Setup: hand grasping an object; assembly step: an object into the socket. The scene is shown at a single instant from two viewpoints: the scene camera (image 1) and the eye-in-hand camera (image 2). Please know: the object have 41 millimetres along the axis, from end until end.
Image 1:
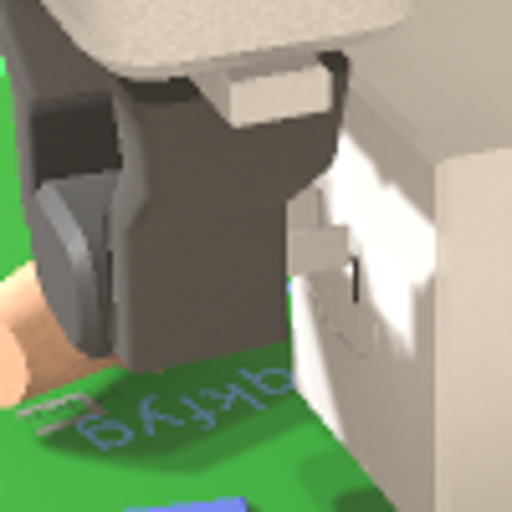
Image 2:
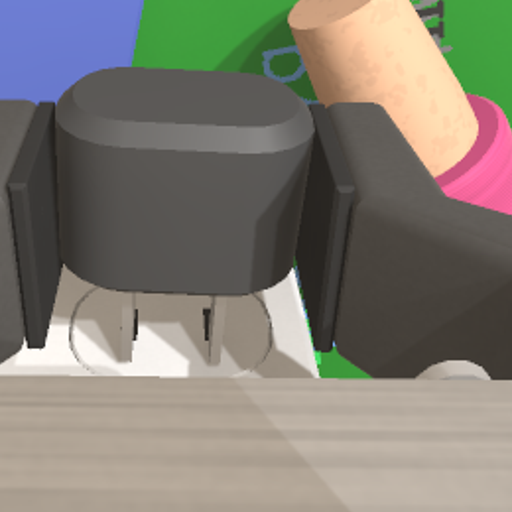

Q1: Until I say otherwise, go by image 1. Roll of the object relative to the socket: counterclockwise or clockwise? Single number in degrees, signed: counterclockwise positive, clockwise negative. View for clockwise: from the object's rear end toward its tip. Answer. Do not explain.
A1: -1.6
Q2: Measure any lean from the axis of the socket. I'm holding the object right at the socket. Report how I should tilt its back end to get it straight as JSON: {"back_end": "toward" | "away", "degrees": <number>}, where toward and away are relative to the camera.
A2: {"back_end": "toward", "degrees": 2.2}
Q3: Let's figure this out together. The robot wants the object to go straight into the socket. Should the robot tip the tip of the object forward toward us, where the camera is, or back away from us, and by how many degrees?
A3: Back away from us, 2.2 degrees.
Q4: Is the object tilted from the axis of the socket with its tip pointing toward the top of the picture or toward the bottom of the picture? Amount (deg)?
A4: 1.2° down
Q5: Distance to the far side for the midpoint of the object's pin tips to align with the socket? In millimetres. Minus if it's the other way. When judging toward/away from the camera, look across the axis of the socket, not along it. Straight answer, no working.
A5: 3
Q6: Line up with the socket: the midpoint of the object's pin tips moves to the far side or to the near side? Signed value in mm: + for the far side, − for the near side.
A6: 3
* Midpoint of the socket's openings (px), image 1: (339, 262)
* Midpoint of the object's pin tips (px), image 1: (335, 225)
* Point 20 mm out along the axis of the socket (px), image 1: (208, 287)
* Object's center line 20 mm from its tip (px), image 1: (202, 247)
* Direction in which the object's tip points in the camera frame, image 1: [0.90, -0.15, 0.41]
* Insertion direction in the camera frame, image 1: [0.88, -0.16, 0.44]
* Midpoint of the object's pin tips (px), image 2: (170, 350)
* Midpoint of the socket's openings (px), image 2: (170, 324)
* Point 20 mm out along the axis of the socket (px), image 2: (171, 216)
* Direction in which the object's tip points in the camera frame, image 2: [-0.05, 0.86, 0.51]
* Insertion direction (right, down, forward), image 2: [-0.01, 0.86, 0.51]
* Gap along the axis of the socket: 0 mm
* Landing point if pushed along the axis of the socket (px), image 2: (170, 352)
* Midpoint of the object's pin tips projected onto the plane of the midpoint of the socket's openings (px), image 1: (338, 224)
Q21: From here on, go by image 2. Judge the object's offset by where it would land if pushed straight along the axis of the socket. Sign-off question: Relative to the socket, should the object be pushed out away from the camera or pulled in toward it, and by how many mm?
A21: Out away from the camera, 6 mm
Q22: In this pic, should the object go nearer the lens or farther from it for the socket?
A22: Farther
